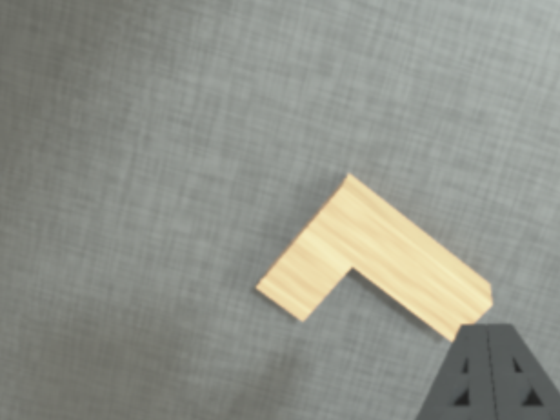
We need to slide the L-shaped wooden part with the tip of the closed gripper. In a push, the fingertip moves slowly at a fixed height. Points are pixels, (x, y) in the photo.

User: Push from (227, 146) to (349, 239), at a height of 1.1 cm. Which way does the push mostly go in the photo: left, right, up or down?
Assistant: right

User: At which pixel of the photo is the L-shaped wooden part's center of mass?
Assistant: (373, 260)

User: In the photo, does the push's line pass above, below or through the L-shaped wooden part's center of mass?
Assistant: Through it

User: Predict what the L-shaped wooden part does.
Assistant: It slides along with almost no turn.
